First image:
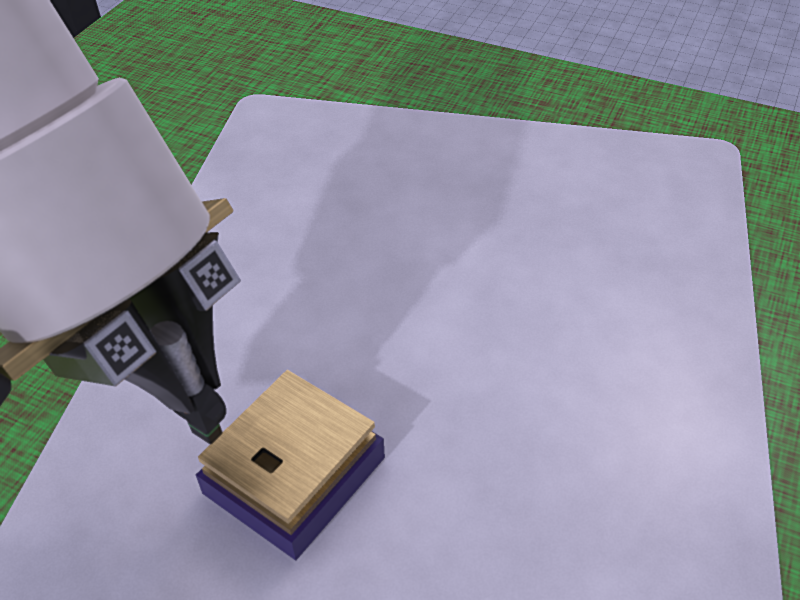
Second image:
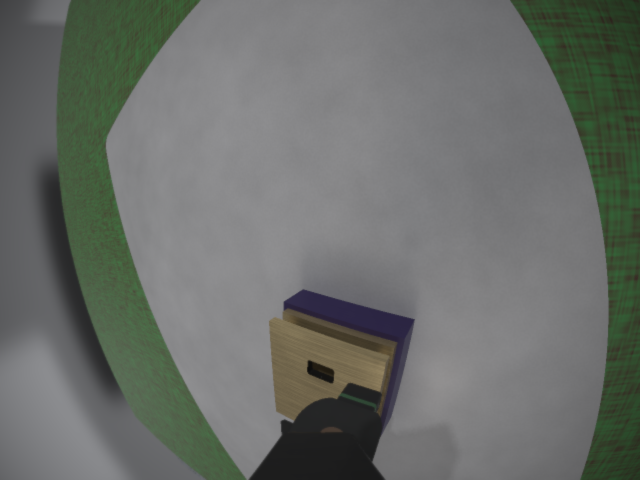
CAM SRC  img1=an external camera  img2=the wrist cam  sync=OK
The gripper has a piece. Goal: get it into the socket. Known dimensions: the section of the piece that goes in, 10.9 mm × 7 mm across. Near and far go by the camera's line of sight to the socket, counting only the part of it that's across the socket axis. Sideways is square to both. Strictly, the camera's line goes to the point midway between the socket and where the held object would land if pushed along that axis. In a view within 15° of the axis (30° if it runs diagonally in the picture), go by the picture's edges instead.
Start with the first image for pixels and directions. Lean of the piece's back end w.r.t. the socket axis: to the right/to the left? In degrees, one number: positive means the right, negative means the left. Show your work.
Leading end at (207, 432)
50 mm back along its center line: (171, 347)
If it were straight, that would be at (180, 347)
The difference has a component of 7.9 px to the left
At about 3.07 px/mm, that's 7.9 / 3.07 = 2.6 mm
Its back end leans asin(2.6 / 50) = 3° that way, so its leading end points to the right
=> -3
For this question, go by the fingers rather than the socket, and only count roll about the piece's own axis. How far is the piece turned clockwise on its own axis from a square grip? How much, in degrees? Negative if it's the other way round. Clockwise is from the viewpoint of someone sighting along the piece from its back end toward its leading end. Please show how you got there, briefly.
Across its leading end, its midline runs from (201, 438) to (213, 426)
Square in the fingers, that would run from (201, 438) to (213, 426)
So it's rolled about 0°
=> 0
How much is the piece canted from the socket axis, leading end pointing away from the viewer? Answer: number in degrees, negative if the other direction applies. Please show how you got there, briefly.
Leading end at (207, 432)
50 mm back along its center line: (171, 347)
If it were straight, that would be at (180, 347)
The difference has a component of 2.6 px away from the viewer
At about 2.2 px/mm, that's 2.6 / 2.2 = 1.2 mm
Its back end leans asin(1.2 / 50) = 1° that way, so its leading end points toward the viewer
=> -1
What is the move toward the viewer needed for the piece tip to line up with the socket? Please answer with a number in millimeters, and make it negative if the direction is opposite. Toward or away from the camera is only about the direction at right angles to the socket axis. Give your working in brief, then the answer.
The first image: leading end at (207, 432), socket at (267, 460)
The second image: leading end at (363, 395), socket at (320, 372)
Let g be the gap along the axis, d the offset away from the first image's camera, and s the offset to the right in the first image
s ≈ -18.4 mm
In the first image it looks 15.8 mm out along the axis: 0.56 g + 0.83 d + 0.04 s = 15.8
In the second image it looks -3.0 mm out along the axis: 0.76 g + 0.06 d + 0.65 s = -3.0
Solving: g = 10.8 mm, d = 12.6 mm
=> +12.6
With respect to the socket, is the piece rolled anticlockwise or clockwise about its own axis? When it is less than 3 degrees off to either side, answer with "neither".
neither
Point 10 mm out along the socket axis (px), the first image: (263, 445)
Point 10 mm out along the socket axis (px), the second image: (305, 388)
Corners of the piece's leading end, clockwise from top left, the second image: (348, 381), (382, 392), (378, 407), (346, 397)
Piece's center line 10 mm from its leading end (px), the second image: (350, 417)
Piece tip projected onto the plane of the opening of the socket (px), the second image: (377, 374)
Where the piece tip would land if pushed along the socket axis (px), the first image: (212, 448)
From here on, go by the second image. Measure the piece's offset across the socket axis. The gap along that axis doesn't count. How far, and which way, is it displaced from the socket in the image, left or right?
16.0 mm right
